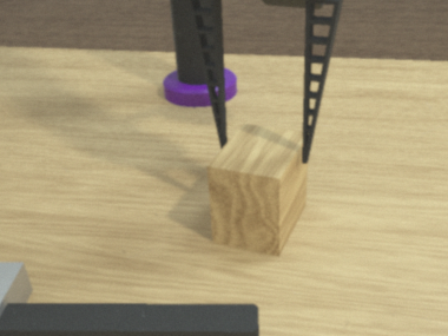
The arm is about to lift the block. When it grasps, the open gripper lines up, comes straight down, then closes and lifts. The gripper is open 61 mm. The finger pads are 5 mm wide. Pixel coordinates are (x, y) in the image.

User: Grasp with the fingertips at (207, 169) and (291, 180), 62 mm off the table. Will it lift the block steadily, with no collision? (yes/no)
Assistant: yes
